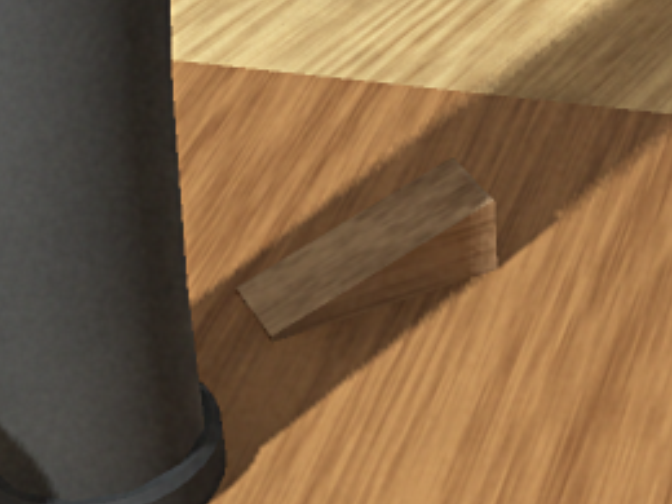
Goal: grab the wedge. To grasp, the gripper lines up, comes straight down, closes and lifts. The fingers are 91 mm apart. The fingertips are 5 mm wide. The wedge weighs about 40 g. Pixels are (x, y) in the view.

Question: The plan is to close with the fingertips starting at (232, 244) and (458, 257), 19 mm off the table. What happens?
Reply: A finger catches its edge, and pushes it aside.
